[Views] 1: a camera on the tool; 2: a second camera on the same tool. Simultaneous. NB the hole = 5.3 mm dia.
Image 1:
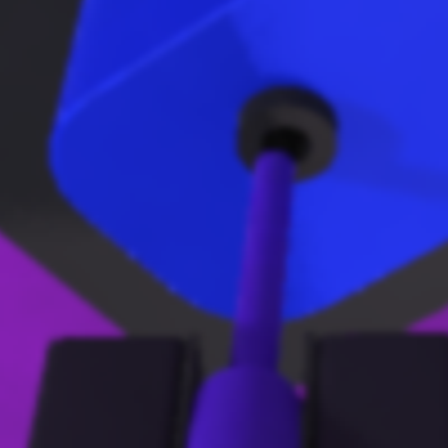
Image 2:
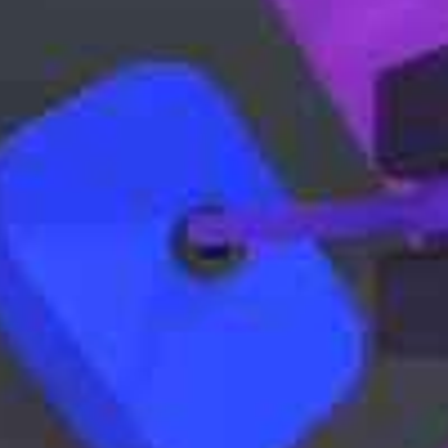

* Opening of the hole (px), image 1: [286, 145]
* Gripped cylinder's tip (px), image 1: [275, 169]
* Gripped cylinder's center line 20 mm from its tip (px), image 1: [265, 263]
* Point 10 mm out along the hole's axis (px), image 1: [281, 210]
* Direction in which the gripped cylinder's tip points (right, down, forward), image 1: [-0.04, -0.41, 0.91]
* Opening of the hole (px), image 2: [214, 242]
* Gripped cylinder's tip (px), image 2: [199, 231]
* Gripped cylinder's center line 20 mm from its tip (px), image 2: [294, 223]
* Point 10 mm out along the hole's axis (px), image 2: [244, 235]
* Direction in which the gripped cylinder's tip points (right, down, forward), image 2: [-0.74, -0.04, 0.67]
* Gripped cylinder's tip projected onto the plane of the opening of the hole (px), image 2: [197, 231]
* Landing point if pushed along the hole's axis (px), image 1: [275, 165]
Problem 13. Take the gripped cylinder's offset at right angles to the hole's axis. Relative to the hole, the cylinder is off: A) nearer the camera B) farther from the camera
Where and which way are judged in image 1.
B
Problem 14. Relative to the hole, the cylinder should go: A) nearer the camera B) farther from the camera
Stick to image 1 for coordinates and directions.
A
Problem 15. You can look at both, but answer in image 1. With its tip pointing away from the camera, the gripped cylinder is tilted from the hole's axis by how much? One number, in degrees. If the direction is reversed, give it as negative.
15
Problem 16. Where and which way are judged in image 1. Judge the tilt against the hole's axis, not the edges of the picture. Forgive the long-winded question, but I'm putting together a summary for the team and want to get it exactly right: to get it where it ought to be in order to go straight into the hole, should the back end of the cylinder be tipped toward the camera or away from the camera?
Away
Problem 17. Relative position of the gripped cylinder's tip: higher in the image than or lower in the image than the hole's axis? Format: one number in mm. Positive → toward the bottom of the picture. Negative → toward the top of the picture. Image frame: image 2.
-2.0
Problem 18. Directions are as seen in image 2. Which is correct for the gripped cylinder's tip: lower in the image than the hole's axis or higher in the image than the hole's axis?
Higher
